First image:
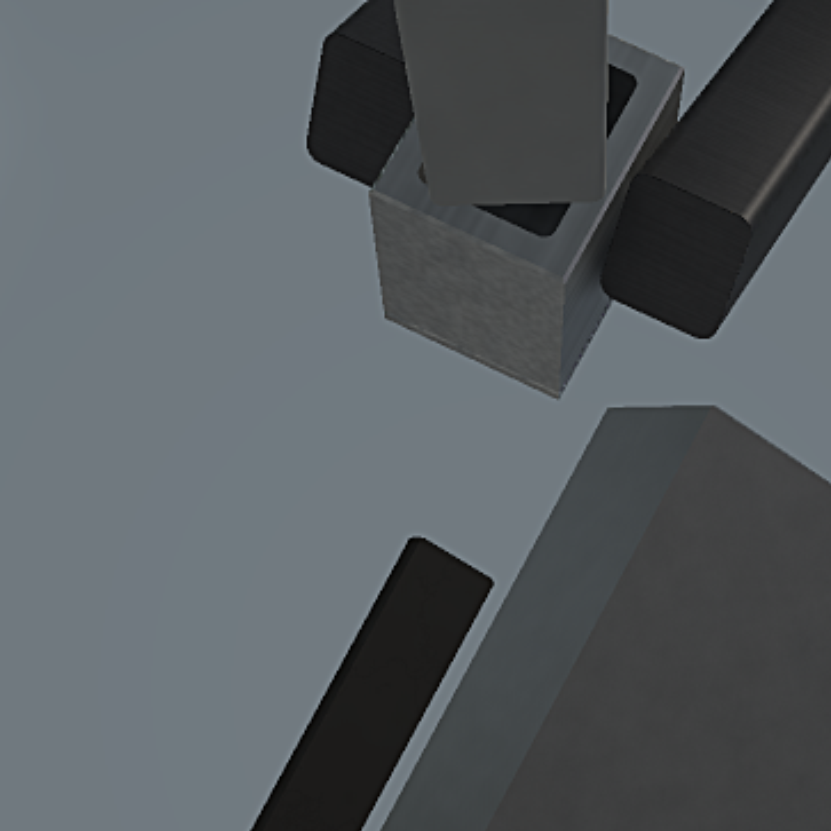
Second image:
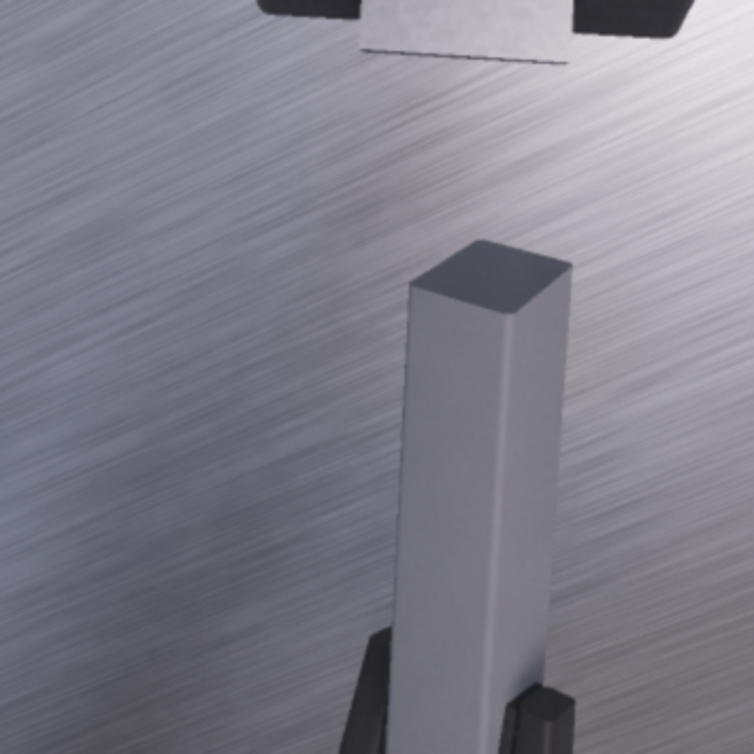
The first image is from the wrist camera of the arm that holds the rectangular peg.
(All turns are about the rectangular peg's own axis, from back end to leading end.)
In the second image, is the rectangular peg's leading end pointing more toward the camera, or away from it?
Toward

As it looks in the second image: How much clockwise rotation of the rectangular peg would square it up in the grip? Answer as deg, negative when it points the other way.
0

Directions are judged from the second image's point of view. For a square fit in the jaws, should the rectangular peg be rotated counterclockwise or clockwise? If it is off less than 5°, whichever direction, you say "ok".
ok
